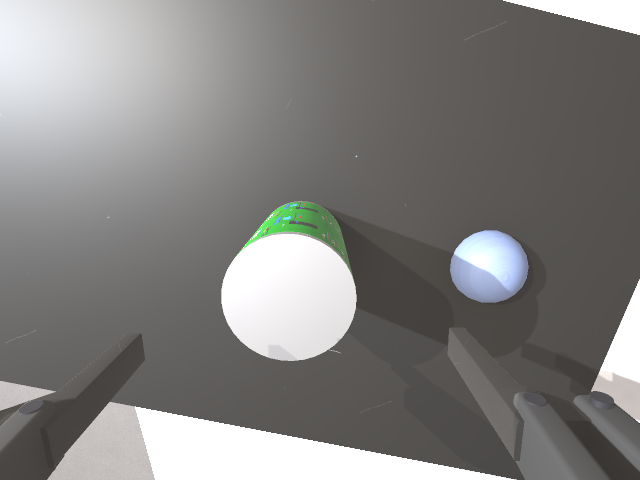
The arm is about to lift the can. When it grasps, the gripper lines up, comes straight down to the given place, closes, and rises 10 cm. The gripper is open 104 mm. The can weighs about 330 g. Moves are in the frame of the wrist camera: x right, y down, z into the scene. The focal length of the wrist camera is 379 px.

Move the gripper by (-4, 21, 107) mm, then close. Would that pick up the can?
No.

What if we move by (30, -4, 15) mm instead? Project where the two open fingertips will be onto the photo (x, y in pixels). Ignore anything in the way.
(239, 325) and (512, 320)

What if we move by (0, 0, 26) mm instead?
(173, 329) and (426, 324)
